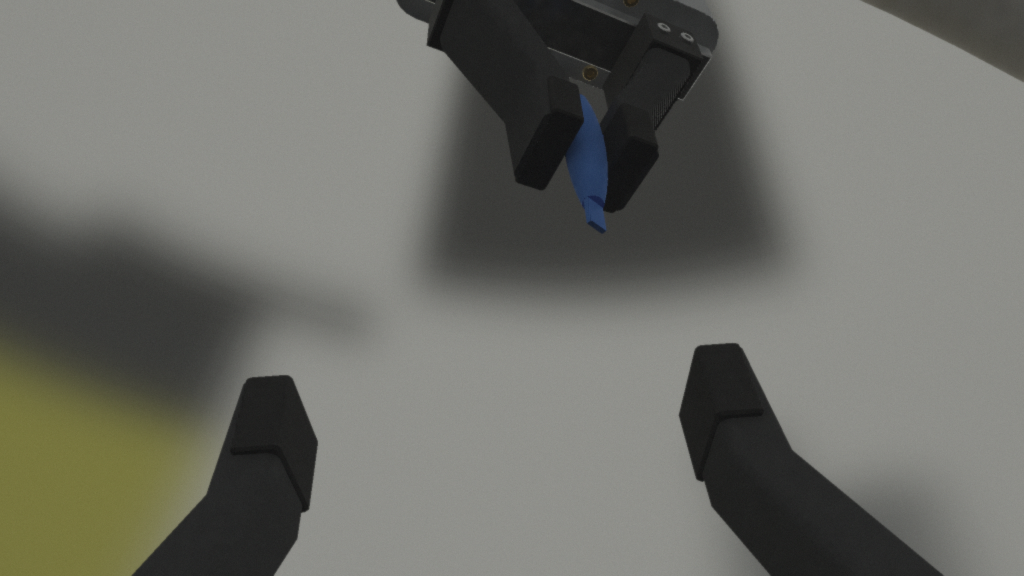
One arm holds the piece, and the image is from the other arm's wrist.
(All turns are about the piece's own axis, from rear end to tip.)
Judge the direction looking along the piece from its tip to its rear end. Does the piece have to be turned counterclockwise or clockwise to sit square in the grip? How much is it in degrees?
counterclockwise, 18 deg
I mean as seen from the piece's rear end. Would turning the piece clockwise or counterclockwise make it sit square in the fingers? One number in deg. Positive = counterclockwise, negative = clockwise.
-18
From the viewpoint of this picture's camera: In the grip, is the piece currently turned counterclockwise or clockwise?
clockwise
